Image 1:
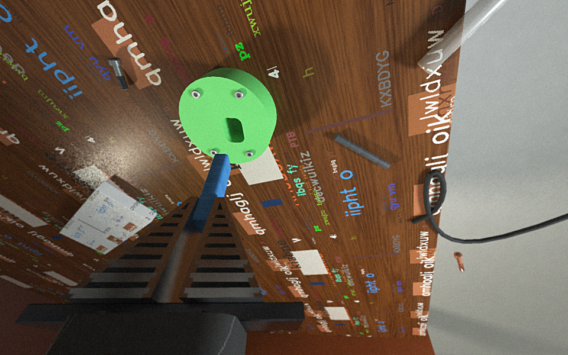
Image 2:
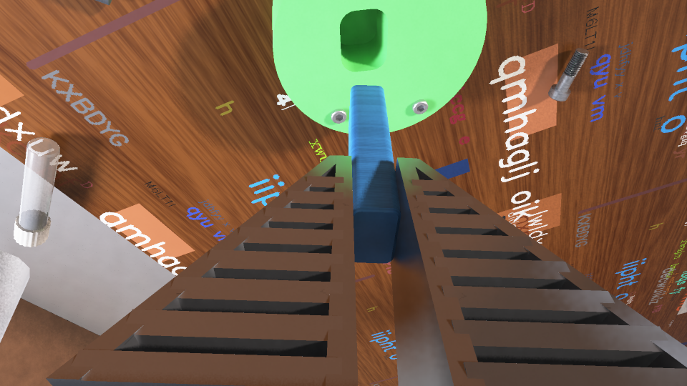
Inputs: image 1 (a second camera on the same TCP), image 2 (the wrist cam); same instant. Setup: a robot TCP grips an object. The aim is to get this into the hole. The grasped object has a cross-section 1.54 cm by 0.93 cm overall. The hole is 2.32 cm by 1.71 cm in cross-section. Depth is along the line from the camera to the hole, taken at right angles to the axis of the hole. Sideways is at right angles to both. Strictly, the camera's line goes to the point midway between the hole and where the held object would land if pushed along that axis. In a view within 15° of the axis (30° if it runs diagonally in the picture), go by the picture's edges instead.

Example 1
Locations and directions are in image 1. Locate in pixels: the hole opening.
(233, 130)
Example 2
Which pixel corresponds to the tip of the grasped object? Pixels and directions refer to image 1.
(223, 161)
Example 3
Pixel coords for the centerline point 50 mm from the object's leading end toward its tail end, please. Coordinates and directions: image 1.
(204, 225)
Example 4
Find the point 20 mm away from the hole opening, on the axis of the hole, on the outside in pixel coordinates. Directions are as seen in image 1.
(225, 142)
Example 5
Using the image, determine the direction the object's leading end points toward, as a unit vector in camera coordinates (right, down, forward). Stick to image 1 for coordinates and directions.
[-0.02, -0.72, 0.70]
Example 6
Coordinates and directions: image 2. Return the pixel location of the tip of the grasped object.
(365, 109)
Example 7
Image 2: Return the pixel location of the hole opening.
(364, 42)
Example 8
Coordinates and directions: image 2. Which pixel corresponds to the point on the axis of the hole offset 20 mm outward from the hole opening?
(373, 70)
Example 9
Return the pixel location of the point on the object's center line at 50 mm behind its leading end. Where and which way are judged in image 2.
(373, 235)
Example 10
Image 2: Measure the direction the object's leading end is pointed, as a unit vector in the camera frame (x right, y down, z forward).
[0.02, -0.65, 0.76]
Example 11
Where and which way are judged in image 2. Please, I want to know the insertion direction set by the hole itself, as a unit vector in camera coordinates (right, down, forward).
[-0.12, -0.72, 0.68]
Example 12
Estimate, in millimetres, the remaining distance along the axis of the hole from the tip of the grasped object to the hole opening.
42.4 mm
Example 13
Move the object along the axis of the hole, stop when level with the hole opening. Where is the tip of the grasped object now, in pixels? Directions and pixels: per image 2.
(346, 39)
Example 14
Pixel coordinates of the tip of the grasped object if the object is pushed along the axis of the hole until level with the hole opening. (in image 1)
(240, 132)
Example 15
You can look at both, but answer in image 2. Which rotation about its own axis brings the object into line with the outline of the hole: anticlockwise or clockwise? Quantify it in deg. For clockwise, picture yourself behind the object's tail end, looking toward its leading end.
Anticlockwise, 5°
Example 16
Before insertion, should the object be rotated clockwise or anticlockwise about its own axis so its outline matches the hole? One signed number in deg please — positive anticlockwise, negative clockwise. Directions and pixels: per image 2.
5
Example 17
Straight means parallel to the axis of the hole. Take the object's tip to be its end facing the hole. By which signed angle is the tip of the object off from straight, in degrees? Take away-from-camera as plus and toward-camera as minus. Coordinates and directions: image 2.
+8°
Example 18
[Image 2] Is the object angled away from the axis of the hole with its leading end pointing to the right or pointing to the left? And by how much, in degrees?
Right, 6°
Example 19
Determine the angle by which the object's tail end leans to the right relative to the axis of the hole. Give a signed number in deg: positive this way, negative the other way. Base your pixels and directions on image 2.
-6
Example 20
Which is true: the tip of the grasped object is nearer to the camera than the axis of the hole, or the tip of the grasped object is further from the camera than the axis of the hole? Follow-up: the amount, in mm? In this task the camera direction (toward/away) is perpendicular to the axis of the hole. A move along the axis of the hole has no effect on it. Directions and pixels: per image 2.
Nearer, 3.1 mm
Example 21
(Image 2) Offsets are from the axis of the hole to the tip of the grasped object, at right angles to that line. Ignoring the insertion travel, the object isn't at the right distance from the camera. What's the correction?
Move it farther from the camera.
